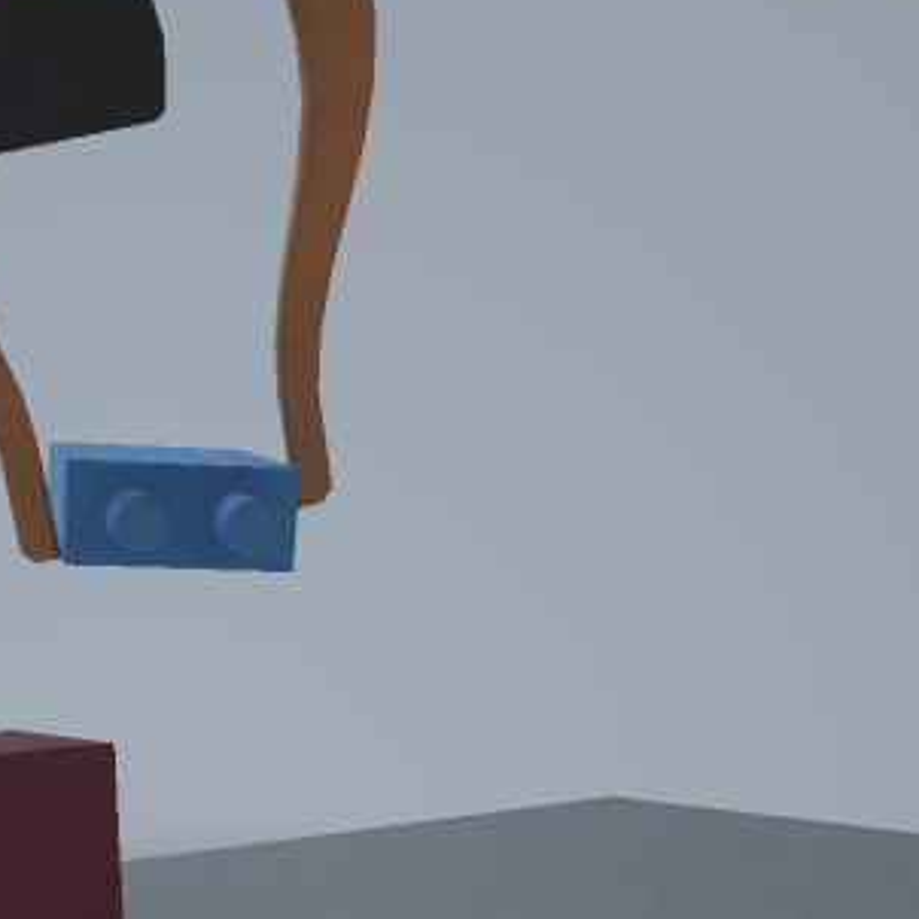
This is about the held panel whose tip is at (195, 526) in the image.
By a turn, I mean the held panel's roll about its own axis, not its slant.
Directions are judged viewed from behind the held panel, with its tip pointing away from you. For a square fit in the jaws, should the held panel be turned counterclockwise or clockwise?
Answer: Clockwise
